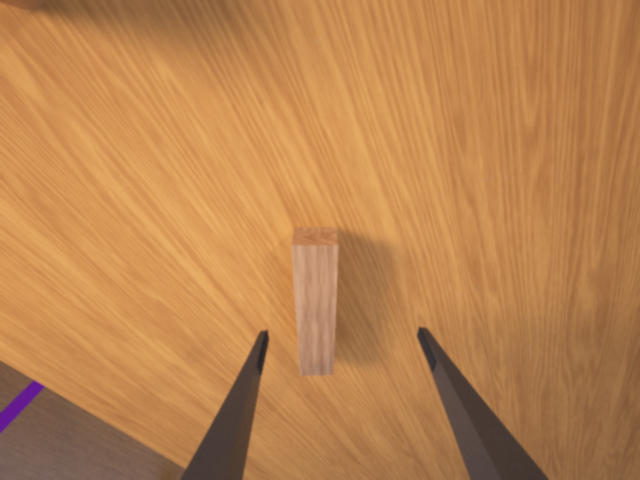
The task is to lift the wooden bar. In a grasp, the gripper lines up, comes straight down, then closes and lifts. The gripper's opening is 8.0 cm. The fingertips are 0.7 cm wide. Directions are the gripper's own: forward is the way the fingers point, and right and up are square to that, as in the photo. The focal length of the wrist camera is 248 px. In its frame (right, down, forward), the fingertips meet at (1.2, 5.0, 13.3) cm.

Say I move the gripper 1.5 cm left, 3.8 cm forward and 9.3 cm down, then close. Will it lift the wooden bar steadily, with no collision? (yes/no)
no

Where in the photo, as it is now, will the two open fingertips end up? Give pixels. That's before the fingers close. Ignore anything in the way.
(272, 372) and (366, 370)
